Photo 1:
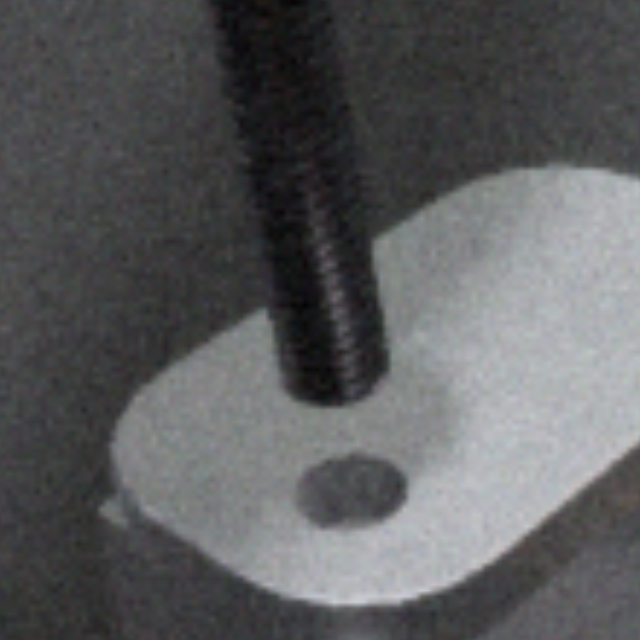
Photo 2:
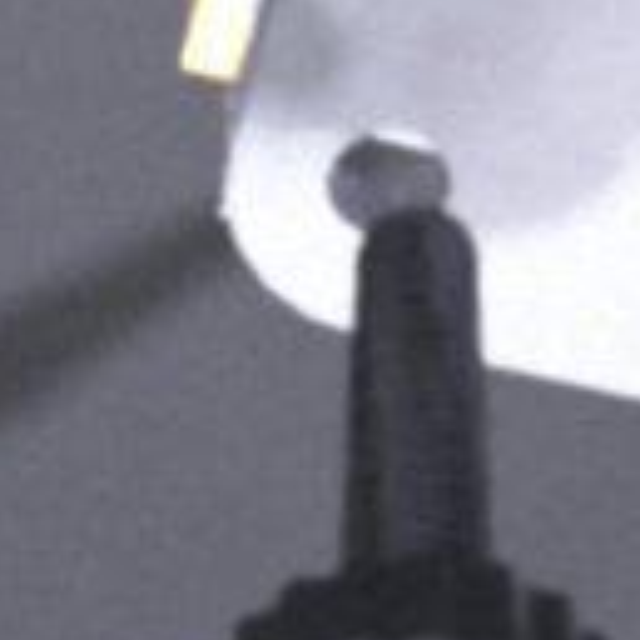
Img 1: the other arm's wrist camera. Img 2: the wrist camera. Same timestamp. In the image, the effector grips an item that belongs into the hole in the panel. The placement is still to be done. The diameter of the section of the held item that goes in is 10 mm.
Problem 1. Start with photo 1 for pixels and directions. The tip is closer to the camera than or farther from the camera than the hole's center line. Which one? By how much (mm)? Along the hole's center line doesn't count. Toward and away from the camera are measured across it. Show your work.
Photo 1: tip at (337, 375), hole at (350, 492)
Photo 2: tip at (416, 255), hole at (387, 186)
Let g be the gap along the axis, d the offset away from photo 1's camera, and s the offset to the right in photo 1
s ≈ 0.0 mm
In photo 1 it looks 10.2 mm out along the axis: 0.76 g + 0.65 d = 10.2
In photo 2 it looks 5.4 mm out along the axis: 0.56 g - 0.42 d + 0.71 s = 5.4
Solving: g = 11.4 mm, d = 2.4 mm
So: farther, 2.4 mm
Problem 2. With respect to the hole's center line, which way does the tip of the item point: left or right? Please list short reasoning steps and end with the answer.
Tip at (337, 375)
30 mm back along its center line: (282, 72)
If it were straight, that would be at (301, 69)
The difference has a component of 19.5 px left
At about 12.75 px/mm, that's 19.5 / 12.75 = 1.5 mm
Its rear end leans asin(1.5 / 30) = 3° that way, so its tip points right
So: right
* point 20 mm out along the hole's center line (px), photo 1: (328, 309)
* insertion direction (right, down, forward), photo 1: [0.09, 0.85, 0.53]
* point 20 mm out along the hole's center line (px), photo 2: (392, 340)
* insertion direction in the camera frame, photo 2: [-0.03, -0.51, 0.86]
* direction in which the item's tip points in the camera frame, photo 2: [0.00, -0.48, 0.88]
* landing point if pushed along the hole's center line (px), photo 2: (412, 173)
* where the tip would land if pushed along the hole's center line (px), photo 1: (348, 475)
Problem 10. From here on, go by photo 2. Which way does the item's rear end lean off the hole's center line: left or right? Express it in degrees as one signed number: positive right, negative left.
-2
